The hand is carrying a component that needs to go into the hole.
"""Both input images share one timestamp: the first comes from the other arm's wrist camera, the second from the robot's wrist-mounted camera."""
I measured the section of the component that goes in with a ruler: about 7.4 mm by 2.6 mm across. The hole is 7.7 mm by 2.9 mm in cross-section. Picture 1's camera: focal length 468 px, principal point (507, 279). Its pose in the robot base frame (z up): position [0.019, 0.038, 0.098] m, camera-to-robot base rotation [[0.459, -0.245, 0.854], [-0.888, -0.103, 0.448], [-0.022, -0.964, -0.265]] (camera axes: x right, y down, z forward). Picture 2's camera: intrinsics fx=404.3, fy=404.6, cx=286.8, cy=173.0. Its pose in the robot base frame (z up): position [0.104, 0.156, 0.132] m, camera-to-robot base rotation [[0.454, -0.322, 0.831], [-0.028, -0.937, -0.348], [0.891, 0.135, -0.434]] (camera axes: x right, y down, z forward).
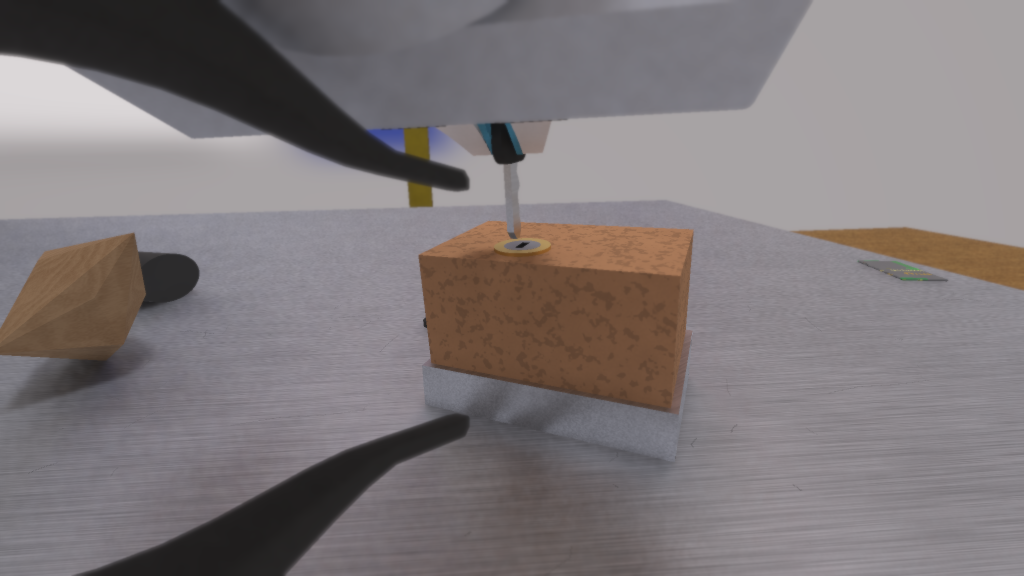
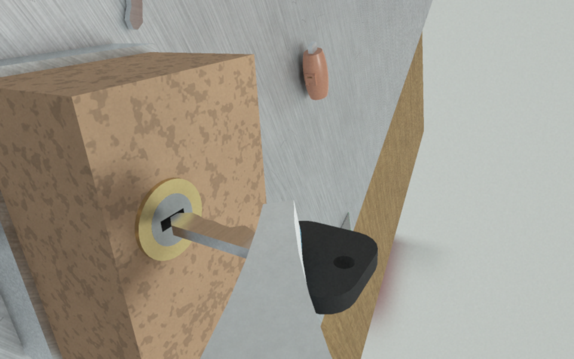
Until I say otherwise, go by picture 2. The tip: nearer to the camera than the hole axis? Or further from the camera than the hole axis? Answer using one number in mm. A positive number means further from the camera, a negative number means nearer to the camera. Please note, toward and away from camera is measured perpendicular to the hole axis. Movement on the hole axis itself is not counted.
-3
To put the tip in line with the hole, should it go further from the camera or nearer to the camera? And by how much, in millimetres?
3 mm further
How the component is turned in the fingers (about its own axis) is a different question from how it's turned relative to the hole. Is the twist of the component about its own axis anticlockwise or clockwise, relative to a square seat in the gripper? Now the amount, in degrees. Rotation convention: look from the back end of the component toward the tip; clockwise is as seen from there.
13° clockwise
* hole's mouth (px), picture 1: (522, 245)
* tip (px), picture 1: (515, 238)
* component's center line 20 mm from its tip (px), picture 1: (512, 181)
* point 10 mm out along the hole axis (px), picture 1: (521, 218)
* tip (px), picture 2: (174, 220)
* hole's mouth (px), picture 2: (173, 219)
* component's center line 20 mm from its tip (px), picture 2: (241, 239)
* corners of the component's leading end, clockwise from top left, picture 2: (170, 217), (177, 213), (179, 222), (172, 226)
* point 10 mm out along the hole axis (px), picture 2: (203, 229)
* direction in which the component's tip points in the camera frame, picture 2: [-0.85, -0.16, 0.50]
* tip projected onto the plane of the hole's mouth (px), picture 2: (165, 217)
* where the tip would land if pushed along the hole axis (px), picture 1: (515, 246)
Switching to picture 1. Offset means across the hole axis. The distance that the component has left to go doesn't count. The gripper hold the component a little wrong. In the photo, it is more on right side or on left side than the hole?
Left side
